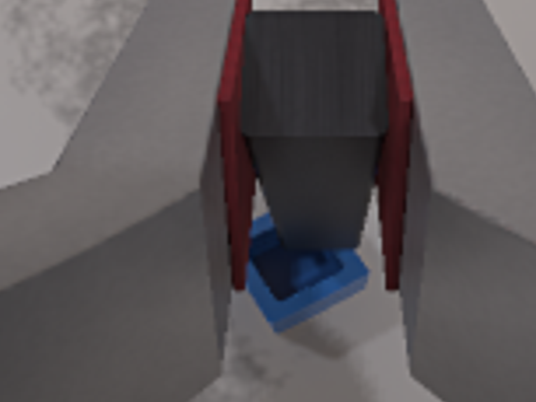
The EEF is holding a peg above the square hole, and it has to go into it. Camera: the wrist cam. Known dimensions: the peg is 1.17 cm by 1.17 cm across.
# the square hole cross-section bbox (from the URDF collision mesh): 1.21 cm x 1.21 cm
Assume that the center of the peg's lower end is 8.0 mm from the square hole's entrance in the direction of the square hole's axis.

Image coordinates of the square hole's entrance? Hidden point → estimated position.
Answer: [292, 256]
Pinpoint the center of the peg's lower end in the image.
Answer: [320, 215]
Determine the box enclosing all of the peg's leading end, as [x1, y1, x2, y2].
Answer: [280, 180, 360, 249]
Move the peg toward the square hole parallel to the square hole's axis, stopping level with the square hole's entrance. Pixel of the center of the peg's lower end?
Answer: [320, 226]
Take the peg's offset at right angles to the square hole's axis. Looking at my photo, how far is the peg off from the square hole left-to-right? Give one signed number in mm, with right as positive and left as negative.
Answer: +4.3 mm
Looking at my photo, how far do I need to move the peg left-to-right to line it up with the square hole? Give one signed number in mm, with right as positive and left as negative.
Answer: -4.3 mm
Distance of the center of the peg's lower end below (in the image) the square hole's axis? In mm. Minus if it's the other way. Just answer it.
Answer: -5.3
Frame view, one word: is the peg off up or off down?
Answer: up
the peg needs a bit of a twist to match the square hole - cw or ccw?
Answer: ccw
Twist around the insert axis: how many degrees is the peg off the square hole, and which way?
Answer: 31°, clockwise
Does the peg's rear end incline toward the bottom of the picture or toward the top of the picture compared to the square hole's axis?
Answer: down
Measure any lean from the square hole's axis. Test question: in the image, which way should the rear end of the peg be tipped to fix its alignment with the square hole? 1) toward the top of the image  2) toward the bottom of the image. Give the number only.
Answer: 1
